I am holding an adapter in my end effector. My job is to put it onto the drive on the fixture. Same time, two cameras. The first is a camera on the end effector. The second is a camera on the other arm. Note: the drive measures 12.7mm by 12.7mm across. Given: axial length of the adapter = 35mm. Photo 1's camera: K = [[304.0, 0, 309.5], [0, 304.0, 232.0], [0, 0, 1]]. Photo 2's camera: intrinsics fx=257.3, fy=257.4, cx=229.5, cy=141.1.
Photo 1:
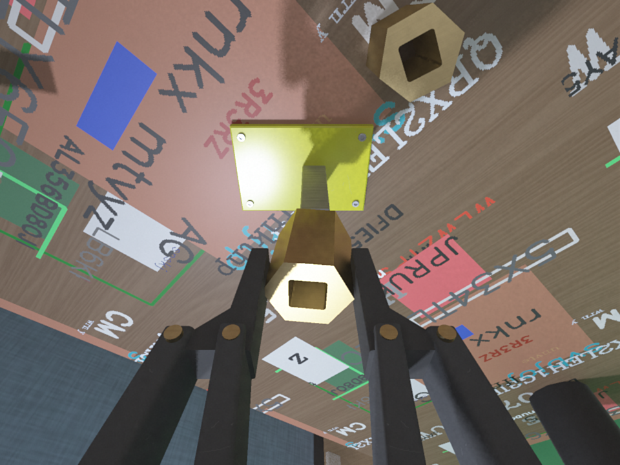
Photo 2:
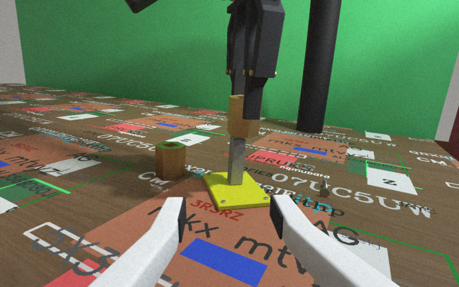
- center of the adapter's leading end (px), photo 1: [314, 236]
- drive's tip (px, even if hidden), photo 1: [314, 222]
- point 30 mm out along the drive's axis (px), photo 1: [316, 269]
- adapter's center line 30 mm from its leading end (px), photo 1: [308, 285]
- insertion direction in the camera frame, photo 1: [0.00, -0.58, 0.81]
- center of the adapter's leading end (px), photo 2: [242, 133]
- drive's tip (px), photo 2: [237, 137]
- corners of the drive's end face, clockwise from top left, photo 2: [231, 136], [241, 136], [245, 138], [234, 138]
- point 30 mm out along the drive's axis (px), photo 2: [240, 106]
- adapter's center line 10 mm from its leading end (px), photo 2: [243, 123]
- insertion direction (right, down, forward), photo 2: [-0.06, 0.97, 0.25]
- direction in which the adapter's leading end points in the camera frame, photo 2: [-0.06, 0.94, 0.34]
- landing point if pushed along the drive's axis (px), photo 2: [242, 137]
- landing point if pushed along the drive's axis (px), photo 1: [314, 231]
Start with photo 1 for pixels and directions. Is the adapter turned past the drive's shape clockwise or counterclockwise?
clockwise
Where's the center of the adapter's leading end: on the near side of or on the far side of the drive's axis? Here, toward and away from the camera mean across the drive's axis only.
far side
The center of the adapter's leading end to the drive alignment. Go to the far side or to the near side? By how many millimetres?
near side, 4.5 mm
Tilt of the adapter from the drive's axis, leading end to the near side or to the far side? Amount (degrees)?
far side, 2°
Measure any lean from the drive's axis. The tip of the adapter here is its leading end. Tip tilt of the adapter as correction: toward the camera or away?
As correction, the tip should be tilted 2° toward the camera.
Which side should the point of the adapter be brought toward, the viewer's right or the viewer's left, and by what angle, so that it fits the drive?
The viewer's left, 5°
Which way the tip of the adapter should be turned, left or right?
It should be turned to the left.
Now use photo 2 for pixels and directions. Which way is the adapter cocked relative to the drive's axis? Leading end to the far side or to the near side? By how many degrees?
far side, 5°
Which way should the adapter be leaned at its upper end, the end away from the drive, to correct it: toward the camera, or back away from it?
Back away from it
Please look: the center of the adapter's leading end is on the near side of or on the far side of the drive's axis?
far side
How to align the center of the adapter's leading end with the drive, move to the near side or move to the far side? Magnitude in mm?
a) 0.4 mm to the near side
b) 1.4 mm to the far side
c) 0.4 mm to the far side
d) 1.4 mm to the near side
d
